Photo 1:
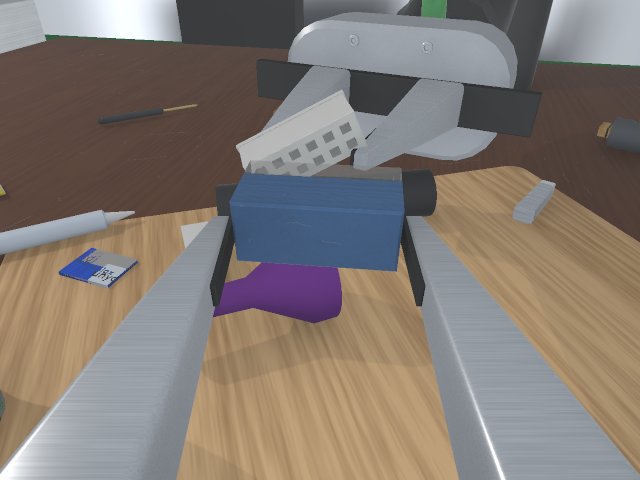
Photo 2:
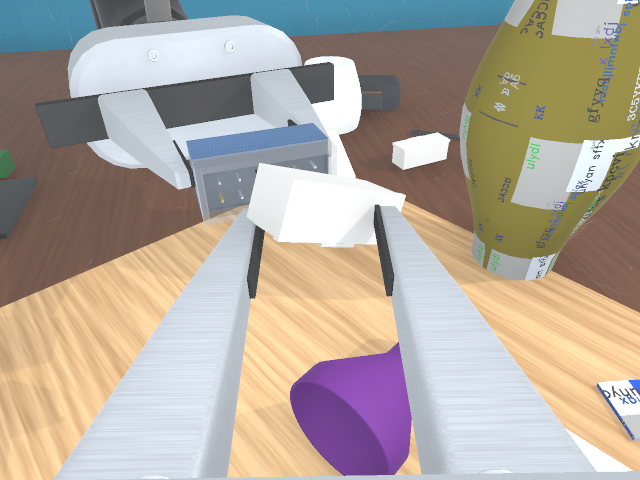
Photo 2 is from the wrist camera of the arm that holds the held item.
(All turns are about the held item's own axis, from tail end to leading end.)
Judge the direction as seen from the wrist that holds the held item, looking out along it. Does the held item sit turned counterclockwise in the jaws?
no
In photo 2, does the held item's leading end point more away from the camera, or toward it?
away
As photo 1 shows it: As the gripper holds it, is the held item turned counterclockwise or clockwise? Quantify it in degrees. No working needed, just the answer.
counterclockwise, 21°
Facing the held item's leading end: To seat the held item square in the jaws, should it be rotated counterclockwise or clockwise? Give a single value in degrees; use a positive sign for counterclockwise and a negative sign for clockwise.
-21
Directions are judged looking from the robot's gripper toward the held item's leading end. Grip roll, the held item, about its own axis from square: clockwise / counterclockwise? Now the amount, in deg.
clockwise, 21°
